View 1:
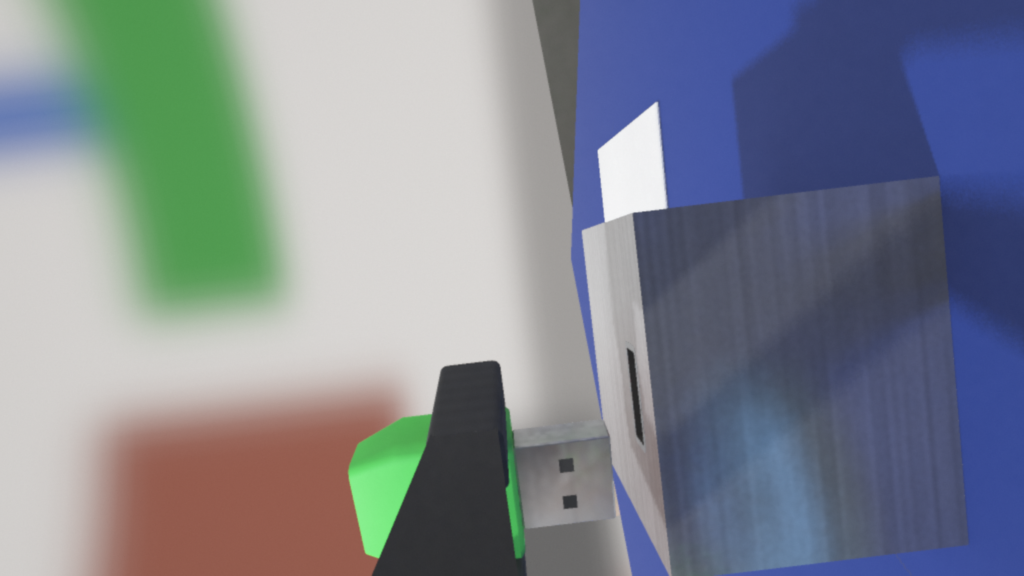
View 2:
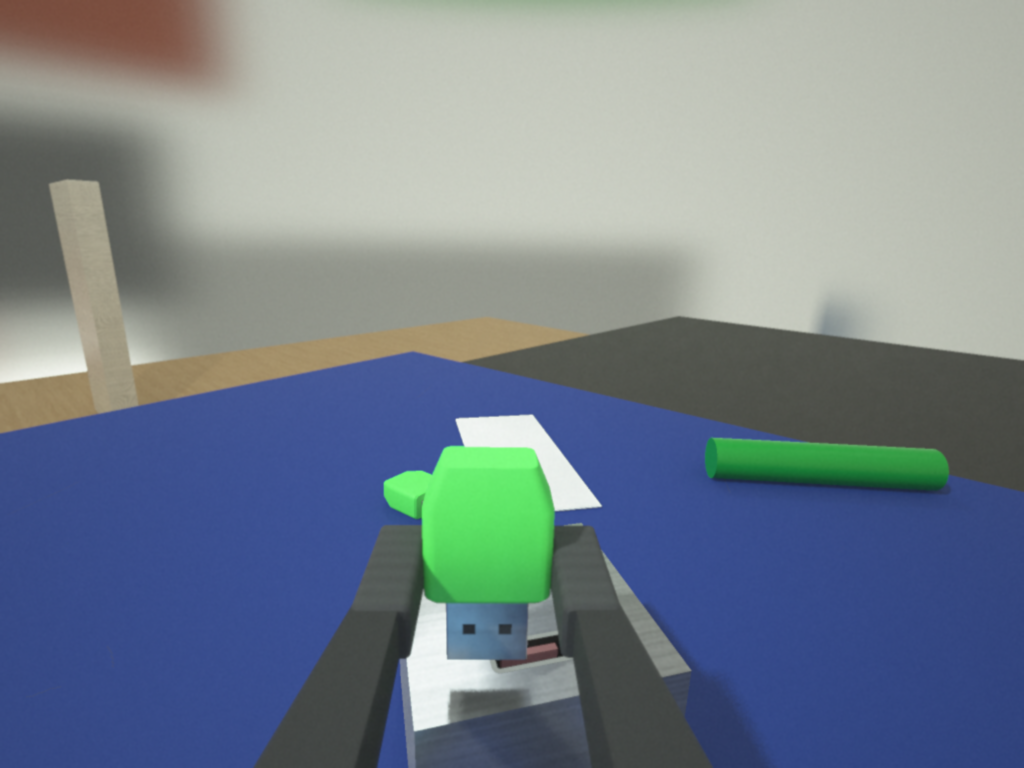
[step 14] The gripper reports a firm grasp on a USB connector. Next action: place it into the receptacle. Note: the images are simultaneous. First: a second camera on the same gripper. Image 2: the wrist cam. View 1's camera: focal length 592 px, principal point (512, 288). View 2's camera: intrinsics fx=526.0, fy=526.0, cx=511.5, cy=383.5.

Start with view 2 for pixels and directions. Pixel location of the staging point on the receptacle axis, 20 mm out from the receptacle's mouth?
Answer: (535, 544)
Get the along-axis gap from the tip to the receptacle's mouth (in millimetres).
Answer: 4.8 mm
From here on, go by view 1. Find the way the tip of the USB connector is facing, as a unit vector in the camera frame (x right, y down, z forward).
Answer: [0.99, -0.12, 0.00]
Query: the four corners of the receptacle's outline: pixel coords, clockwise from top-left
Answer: (626, 346), (634, 352), (644, 447), (636, 435)
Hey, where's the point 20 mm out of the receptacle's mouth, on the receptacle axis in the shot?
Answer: (486, 413)
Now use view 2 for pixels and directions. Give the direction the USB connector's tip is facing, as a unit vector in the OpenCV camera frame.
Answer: [-0.02, 0.96, 0.28]
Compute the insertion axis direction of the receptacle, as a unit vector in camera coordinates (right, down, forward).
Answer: [-0.02, 0.96, 0.28]
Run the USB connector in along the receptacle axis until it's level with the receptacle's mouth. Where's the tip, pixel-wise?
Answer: (486, 675)
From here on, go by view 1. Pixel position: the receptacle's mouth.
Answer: (635, 395)
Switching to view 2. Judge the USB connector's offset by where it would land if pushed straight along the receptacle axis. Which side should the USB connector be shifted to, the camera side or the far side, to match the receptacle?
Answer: The far side, 5.2 mm.
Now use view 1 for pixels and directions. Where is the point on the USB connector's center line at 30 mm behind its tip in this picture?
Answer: (378, 496)
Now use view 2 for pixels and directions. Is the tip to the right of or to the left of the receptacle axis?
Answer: Left
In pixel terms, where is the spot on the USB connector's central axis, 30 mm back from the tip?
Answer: (489, 469)
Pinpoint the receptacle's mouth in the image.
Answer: (530, 651)
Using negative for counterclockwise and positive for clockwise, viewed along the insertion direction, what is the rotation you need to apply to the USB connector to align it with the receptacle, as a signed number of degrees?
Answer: -13°
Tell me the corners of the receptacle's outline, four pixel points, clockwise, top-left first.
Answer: (490, 646), (561, 634), (571, 655), (497, 669)
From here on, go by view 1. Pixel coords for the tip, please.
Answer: (610, 468)
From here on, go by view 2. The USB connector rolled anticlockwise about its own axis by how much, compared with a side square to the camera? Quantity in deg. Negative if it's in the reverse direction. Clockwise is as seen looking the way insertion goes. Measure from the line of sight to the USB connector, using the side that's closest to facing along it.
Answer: 0
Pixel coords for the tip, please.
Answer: (486, 649)
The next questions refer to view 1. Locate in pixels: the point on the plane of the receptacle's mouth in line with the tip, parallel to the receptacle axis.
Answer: (647, 463)
